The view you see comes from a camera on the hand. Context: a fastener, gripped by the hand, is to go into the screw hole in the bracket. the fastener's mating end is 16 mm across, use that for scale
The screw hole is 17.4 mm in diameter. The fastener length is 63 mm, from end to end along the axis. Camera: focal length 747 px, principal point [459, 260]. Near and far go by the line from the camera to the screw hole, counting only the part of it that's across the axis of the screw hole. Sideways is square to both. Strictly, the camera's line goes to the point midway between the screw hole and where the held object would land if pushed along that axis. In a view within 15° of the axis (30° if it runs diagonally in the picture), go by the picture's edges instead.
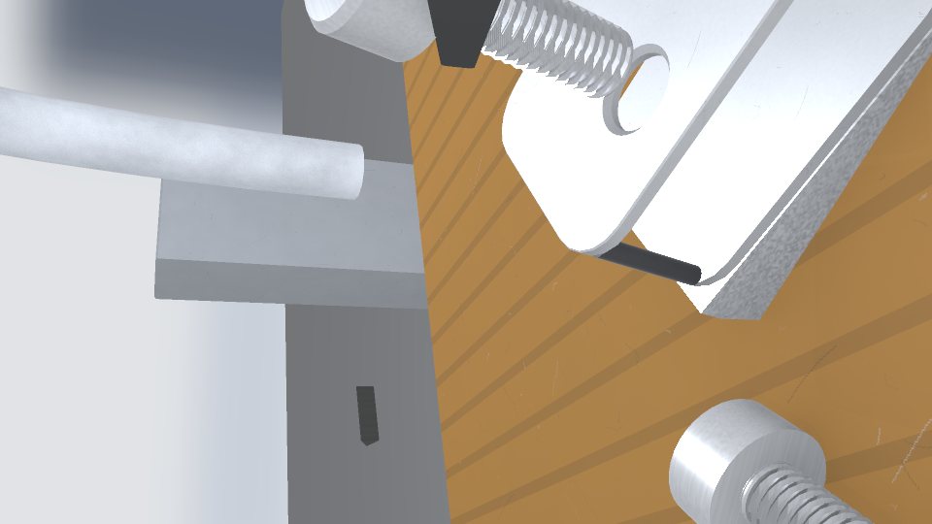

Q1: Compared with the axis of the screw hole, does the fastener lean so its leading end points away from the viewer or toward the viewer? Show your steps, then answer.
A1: Leading end at [606, 64]
20 mm back along its center line: [536, 31]
If it were straight, that would be at [529, 29]
The difference has a component of 5.9 px toward the viewer
At about 2.35 px/mm, that's 5.9 / 2.35 = 2.5 mm
Its back end leans asin(2.5 / 20) = 7° that way, so its leading end points away from the viewer
Final answer: Away
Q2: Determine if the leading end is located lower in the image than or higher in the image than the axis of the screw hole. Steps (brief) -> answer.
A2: Leading end at [606, 64], screw hole at [634, 89]
Gap along the axis ≈ 7.3 mm
Pushed straight in, it lands at [632, 76]
Its miss has a component of 11.6 px toward the top of the picture
Scale that way ≈ 4.88 px/mm
Offset = 11.6 / 4.88 = 2.4 mm
Final answer: Higher
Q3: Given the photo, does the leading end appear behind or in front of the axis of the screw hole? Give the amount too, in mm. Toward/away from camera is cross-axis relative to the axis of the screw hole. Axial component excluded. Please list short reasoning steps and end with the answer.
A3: Leading end at [606, 64], screw hole at [634, 89]
Gap along the axis ≈ 7.3 mm
Pushed straight in, it lands at [632, 76]
Its miss has a component of 7.8 px away from the viewer
Scale that way ≈ 2.74 px/mm
Offset = 7.8 / 2.74 = 2.8 mm
Final answer: 2.8 mm behind
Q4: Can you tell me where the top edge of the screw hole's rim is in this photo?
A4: [653, 51]
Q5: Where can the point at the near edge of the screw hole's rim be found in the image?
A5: [657, 100]
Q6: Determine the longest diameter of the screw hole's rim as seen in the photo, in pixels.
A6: 85
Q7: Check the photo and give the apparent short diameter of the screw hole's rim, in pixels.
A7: 48
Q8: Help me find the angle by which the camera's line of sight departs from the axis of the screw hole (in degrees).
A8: 54
